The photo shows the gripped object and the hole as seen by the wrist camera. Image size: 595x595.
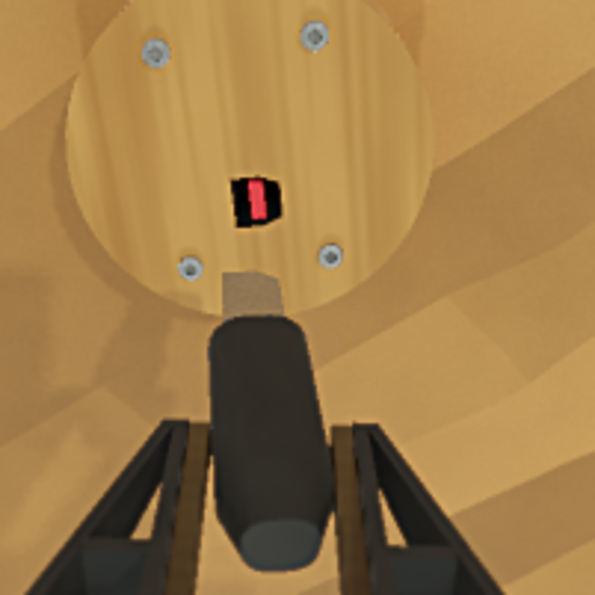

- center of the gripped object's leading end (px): (250, 296)
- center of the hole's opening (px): (257, 202)
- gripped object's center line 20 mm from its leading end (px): (262, 394)
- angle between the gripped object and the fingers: 8°
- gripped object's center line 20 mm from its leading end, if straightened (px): (245, 381)
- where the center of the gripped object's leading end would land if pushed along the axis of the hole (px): (256, 201)

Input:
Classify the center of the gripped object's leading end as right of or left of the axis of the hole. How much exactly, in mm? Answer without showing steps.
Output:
0.2 mm left

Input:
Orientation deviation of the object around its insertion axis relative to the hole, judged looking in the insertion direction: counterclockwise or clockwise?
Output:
clockwise

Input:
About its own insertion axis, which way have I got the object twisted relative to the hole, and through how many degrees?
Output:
Clockwise, through 7 degrees.

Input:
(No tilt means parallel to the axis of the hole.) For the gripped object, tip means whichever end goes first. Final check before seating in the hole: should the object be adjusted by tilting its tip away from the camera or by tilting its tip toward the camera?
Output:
It should be adjusted by tilting its tip 5° away from the camera.

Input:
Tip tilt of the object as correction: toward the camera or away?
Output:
As correction, the tip should be tilted 5° away from the camera.
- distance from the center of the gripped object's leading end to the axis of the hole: 0.2 mm
